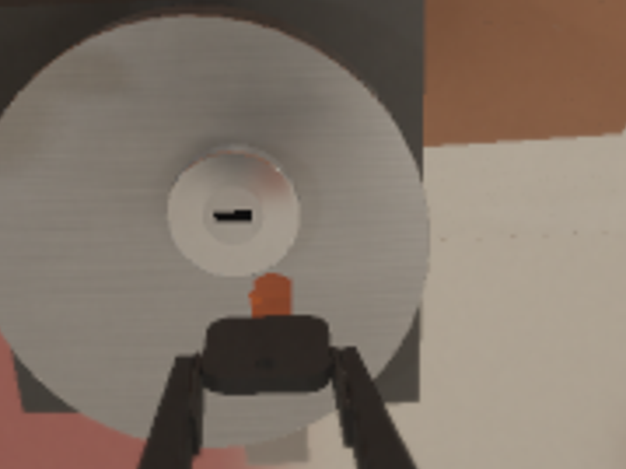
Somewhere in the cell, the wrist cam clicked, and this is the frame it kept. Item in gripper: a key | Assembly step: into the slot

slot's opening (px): [233, 216]
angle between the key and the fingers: 3°
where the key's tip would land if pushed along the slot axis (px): [271, 230]

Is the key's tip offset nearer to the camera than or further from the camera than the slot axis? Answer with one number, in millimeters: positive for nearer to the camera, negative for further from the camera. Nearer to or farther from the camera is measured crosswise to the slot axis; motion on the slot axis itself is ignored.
-3.0
